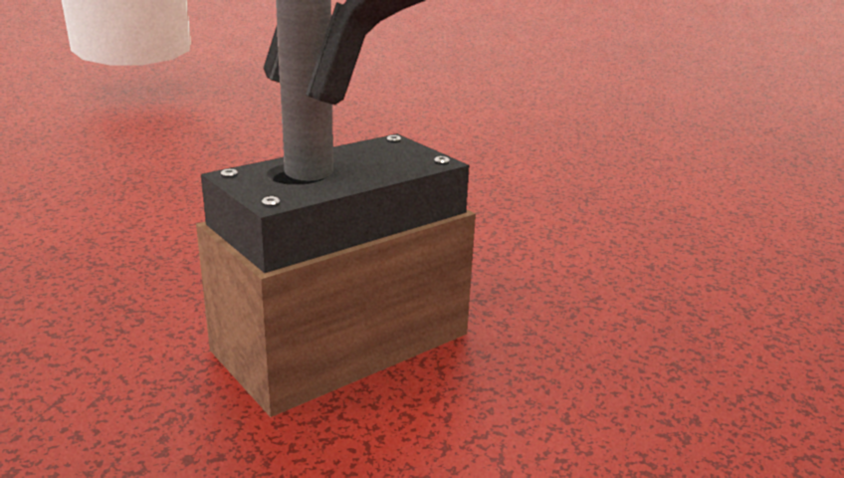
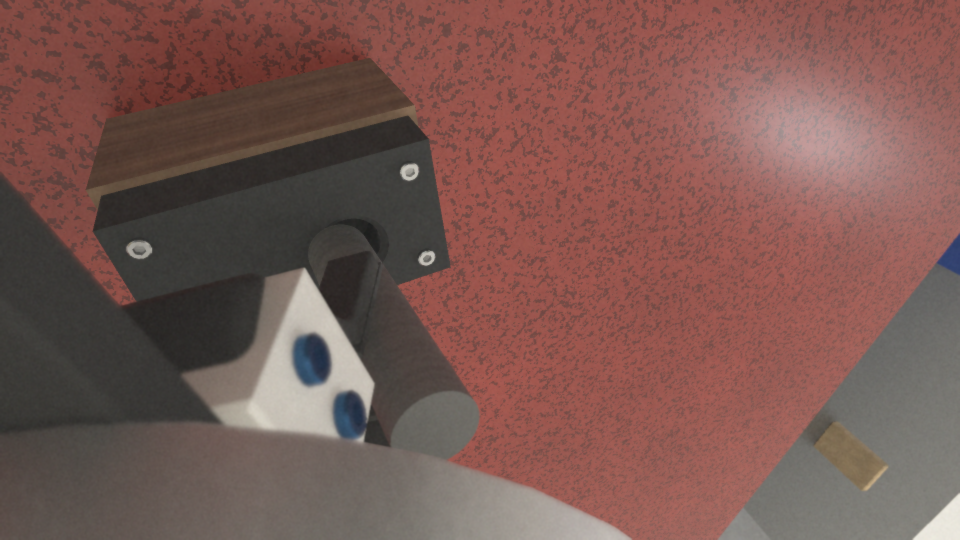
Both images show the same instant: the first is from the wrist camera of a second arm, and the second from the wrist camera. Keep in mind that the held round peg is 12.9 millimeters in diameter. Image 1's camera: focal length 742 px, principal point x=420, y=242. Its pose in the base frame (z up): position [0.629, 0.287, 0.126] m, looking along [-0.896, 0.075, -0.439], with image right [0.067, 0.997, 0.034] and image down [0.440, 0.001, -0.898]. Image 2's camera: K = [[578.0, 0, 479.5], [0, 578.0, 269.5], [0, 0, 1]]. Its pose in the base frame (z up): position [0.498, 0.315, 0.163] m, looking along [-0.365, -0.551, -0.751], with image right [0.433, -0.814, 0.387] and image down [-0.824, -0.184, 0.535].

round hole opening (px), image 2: x=352, y=249
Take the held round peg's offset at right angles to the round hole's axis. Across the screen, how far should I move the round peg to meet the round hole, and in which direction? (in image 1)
3 mm to the left
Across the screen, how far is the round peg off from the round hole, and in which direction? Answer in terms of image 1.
3 mm to the right
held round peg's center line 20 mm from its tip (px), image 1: x=306, y=97
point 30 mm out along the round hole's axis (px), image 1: x=293, y=58
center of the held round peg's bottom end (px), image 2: x=338, y=252
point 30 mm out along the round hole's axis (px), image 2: x=389, y=334
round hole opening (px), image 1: x=297, y=173
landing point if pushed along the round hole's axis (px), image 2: x=338, y=250
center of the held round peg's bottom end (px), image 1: x=309, y=169
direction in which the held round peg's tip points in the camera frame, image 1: [-0.05, 0.85, 0.53]
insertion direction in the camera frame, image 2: [-0.39, -0.54, 0.75]
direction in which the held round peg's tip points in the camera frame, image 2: [-0.42, -0.44, 0.79]
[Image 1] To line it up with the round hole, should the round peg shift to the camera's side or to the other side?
the camera's side
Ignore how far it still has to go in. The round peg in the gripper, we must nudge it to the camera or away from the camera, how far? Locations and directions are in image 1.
To the camera, 1 mm.
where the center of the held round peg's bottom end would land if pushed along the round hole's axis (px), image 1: x=309, y=172
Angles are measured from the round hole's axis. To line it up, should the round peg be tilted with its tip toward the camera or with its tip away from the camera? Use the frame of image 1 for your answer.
Tilt it 6° with its tip toward the camera.
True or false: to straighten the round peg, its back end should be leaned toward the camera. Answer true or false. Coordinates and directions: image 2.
false
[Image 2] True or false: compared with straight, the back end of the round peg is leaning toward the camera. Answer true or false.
true
